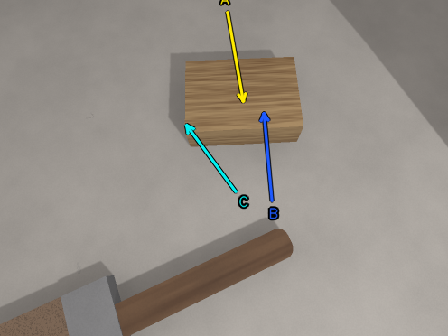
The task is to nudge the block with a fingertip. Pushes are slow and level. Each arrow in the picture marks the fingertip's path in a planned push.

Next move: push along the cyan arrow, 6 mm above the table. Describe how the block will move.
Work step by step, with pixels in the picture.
The push goes from [235, 191] to [186, 125].
In the picture, it goes mostly up.
The center of mass is at [242, 102]. Projected to the push's height, it's at [241, 107].
The push's line passes left of the center of mass.
Pushing up, left of the center of mass, turns it clockwise.
Answer: It slides, and turns clockwise by about 20° (seen from above).
